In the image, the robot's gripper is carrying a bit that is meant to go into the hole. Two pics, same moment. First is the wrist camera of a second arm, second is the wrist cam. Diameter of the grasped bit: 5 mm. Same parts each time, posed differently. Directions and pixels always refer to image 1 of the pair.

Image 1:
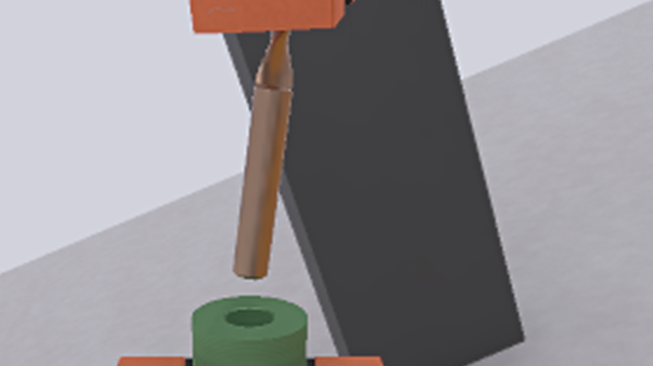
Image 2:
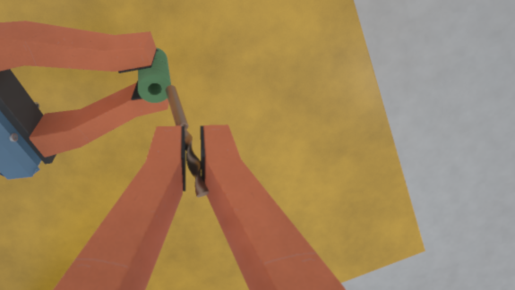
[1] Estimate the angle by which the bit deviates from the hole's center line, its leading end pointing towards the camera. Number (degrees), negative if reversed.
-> 5

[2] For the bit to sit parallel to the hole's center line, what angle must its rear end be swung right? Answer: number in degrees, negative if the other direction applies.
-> -7
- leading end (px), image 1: (249, 275)
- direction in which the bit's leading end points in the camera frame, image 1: [-0.12, 0.93, 0.35]

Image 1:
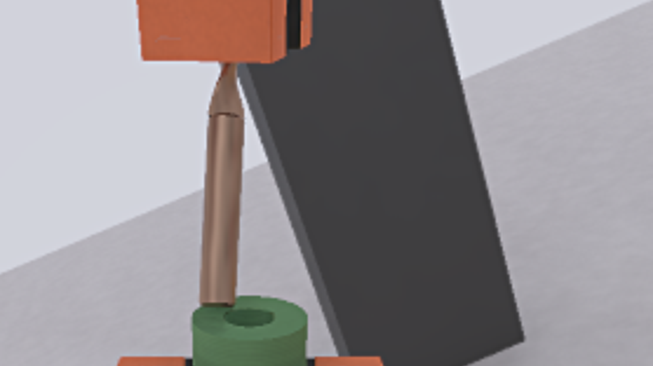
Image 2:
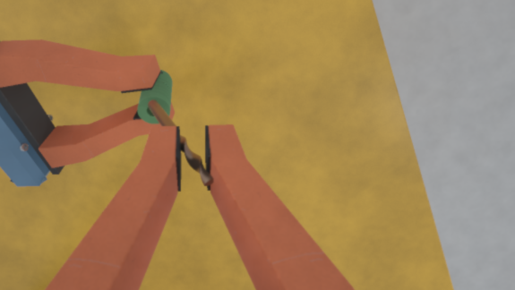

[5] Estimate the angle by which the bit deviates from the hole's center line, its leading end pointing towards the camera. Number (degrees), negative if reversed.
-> 25

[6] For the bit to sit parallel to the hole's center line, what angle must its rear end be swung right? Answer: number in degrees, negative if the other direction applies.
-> -3
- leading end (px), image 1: (216, 307)
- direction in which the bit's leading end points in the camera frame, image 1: [-0.05, 1.00, 0.02]

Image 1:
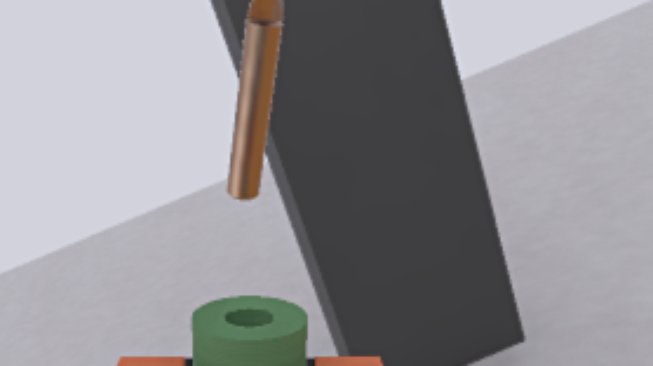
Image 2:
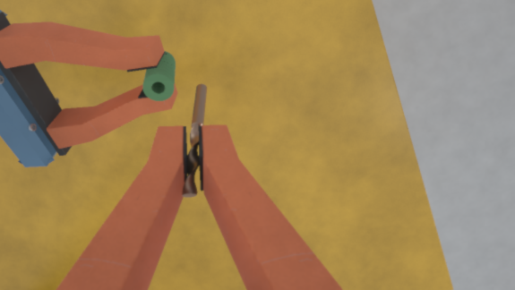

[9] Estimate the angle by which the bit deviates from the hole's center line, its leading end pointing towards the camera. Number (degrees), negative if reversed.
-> -8

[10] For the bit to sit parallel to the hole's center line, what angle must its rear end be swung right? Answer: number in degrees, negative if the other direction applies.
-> -7
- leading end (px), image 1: (242, 195)
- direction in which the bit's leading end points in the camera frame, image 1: [-0.12, 0.82, 0.56]

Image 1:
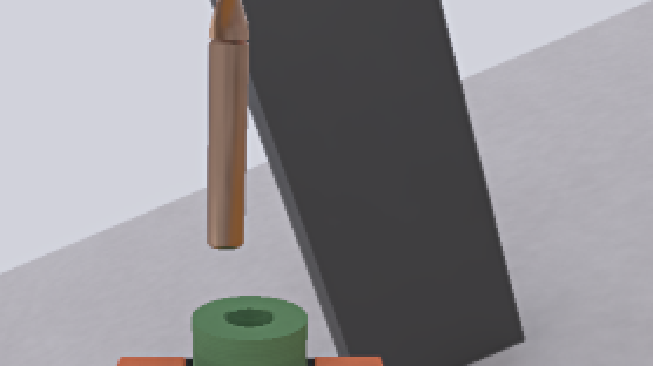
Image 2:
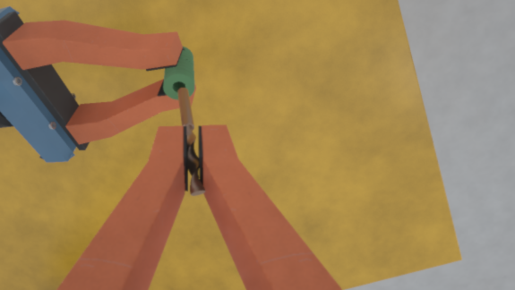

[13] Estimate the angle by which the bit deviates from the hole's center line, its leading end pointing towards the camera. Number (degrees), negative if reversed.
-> 5

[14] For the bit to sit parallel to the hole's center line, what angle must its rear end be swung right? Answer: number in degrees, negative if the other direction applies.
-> -2
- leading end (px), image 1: (225, 246)
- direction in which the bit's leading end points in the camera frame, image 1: [-0.03, 0.93, 0.36]
